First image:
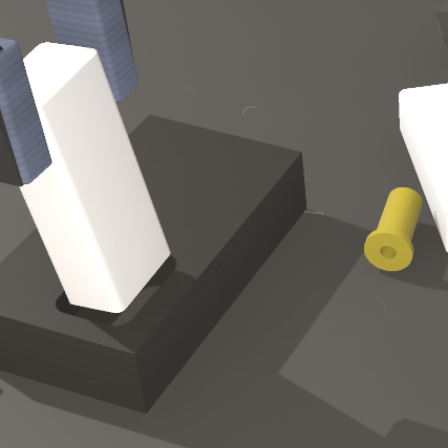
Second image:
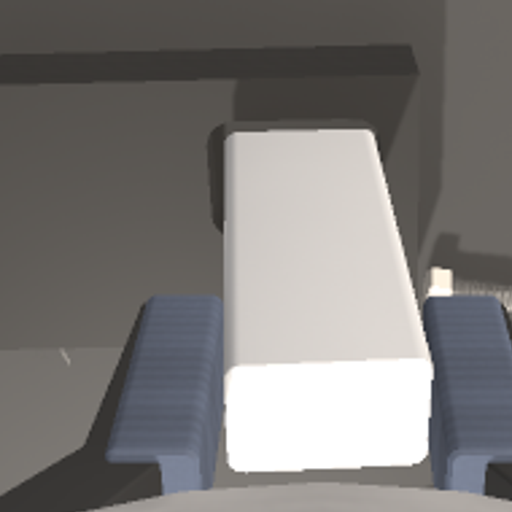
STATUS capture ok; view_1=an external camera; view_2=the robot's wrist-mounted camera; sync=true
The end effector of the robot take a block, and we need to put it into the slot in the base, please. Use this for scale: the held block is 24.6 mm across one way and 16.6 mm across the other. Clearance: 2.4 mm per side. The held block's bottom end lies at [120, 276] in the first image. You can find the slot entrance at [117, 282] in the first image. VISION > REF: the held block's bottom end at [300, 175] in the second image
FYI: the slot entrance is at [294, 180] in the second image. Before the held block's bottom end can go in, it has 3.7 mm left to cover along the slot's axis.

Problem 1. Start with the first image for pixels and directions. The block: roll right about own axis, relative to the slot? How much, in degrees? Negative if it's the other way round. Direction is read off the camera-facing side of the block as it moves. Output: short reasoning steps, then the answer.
Across its tip, its midline runs from [93, 309] to [146, 245]
Matched to the slot, that would run from [94, 309] to [145, 245]
So it's rolled about 1° left
Final answer: -1
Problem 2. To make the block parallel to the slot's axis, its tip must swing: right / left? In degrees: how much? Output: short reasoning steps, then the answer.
Tip at [120, 276]
50 mm back along its center line: [57, 117]
If it were straight, that would be at [89, 114]
The difference has a component of 32.1 px left
At about 4.5 px/mm, that's 32.1 / 4.5 = 7.1 mm
Its tail end leans asin(7.1 / 50) = 8° that way, so its tip points right
Final answer: Left, 8 degrees
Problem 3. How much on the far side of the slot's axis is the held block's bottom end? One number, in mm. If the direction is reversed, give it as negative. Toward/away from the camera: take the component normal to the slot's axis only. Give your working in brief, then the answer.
The first image: tip at [120, 276], slot at [117, 282]
The second image: tip at [300, 175], slot at [294, 180]
Let g be the gap along the axis, d the offset away from the first image's camera, and s the offset to the right in the first image
s ≈ 1.1 mm
In the first image it looks 1.4 mm out along the axis: 0.77 g + 0.64 d = 1.4
In the second image it looks 0.8 mm across the axis (right is positive): -0.72 d - 0.69 s = 0.8
Solving: g = 3.6 mm, d = -2.2 mm
Final answer: -2.2
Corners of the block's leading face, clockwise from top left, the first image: [120, 241], [173, 250], [121, 314], [66, 303]
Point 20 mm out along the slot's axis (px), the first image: [105, 222]
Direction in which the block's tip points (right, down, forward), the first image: [0.11, 0.75, 0.65]
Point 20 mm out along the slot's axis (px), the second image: [292, 226]
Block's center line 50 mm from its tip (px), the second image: [321, 356]
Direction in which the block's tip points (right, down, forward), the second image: [-0.07, -0.54, 0.84]
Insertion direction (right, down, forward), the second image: [0.00, -0.43, 0.90]
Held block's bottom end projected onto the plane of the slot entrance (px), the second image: [300, 167]
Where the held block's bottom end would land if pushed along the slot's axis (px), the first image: [122, 287]
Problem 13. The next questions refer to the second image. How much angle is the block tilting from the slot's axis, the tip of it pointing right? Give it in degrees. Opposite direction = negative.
-4
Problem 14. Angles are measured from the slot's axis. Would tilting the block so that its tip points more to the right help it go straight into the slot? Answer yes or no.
yes
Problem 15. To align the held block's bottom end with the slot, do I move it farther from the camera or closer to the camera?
Farther
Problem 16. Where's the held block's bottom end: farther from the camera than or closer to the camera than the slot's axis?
Closer
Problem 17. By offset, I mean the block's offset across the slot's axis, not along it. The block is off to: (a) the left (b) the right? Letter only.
b
